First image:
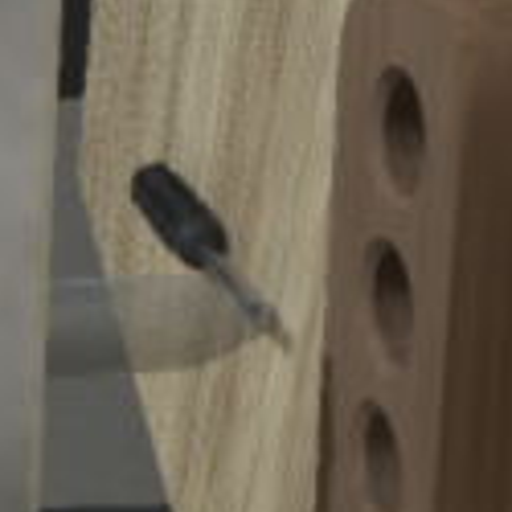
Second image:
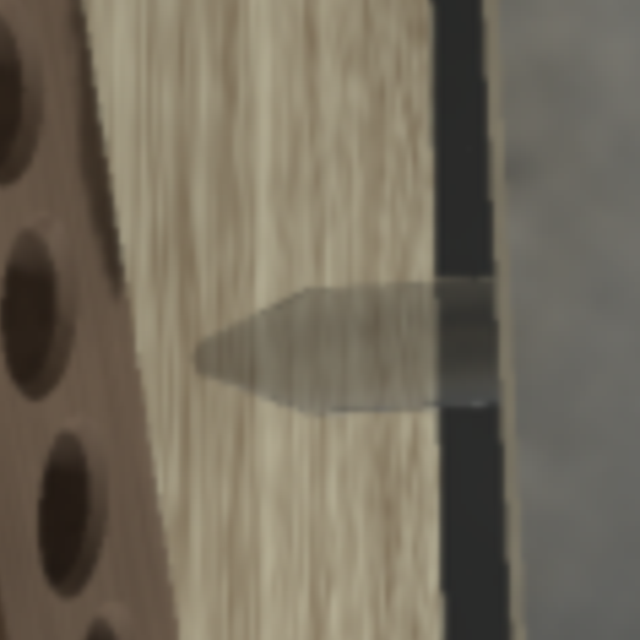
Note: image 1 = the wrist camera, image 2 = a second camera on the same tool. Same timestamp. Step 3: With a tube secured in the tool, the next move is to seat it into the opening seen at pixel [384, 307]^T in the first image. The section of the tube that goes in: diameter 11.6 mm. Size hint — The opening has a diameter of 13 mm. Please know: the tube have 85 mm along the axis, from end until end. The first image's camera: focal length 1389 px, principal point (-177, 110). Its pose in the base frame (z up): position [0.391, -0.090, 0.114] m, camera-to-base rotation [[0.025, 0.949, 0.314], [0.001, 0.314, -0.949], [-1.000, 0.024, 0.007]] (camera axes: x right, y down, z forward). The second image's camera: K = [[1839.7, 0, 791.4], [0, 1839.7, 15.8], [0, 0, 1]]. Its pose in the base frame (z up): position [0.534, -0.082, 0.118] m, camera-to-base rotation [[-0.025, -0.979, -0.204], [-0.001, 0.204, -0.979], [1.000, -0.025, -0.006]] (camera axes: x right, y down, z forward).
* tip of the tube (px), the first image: (276, 316)
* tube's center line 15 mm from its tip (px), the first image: (152, 323)
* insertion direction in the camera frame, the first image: [1.00, -0.02, -0.01]
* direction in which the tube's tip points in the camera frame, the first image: [1.00, -0.06, -0.02]
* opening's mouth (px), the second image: (75, 505)
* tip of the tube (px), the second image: (199, 357)
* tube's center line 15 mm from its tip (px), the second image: (360, 348)
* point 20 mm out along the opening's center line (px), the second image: (306, 500)
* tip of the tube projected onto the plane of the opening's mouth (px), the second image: (122, 359)
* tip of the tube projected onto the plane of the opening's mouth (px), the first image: (335, 314)
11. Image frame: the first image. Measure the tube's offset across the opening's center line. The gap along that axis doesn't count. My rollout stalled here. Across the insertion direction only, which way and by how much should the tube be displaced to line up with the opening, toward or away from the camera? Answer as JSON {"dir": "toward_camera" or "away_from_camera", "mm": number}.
{"dir": "toward_camera", "mm": 16}
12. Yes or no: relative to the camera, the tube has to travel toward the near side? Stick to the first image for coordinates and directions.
Yes
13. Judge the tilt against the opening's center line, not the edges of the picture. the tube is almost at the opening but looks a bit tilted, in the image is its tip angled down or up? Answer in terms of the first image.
its tip is angled up.
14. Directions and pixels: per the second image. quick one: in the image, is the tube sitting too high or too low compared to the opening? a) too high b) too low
a
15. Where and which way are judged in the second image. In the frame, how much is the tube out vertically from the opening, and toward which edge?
13 mm, toward the top edge
